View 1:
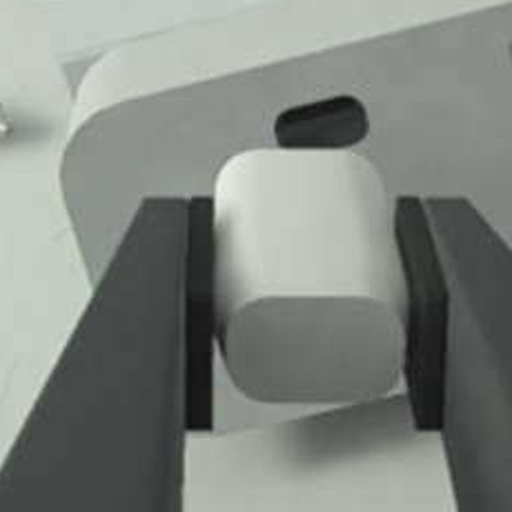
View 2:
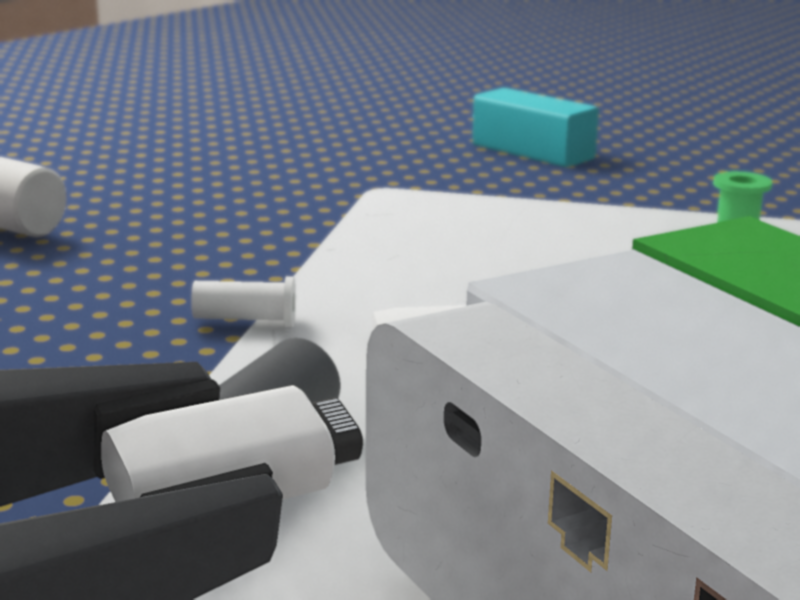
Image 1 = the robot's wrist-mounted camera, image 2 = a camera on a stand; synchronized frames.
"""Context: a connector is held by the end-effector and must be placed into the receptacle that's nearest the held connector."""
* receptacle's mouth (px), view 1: [321, 126]
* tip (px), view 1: [295, 174]
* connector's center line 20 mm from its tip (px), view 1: [305, 262]
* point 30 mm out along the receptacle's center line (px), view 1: [342, 246]
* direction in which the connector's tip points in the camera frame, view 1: [0.01, -0.22, 0.97]
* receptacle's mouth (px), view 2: [462, 429]
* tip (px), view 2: [347, 428]
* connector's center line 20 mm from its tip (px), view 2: [223, 455]
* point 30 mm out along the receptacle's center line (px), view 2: [287, 474]
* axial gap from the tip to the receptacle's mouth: 19 mm
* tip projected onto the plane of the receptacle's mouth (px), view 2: [451, 402]
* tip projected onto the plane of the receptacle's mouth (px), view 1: [287, 108]
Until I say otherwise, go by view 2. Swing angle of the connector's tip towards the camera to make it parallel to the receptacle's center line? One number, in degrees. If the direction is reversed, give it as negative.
0.6
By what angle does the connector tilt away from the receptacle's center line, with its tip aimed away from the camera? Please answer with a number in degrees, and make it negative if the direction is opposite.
0.6
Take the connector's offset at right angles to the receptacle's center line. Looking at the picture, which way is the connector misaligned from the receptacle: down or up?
Up
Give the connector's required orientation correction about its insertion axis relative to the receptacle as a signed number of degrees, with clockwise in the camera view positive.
-15.2°
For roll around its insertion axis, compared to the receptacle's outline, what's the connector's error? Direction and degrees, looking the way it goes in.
Clockwise 15.2°
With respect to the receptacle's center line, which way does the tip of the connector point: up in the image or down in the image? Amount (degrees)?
1.2° down
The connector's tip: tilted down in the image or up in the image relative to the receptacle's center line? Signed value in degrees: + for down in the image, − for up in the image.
1.2
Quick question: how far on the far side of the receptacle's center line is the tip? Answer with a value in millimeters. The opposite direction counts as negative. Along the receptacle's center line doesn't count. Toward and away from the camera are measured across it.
1
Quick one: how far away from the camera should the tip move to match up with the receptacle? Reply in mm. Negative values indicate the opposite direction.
-1
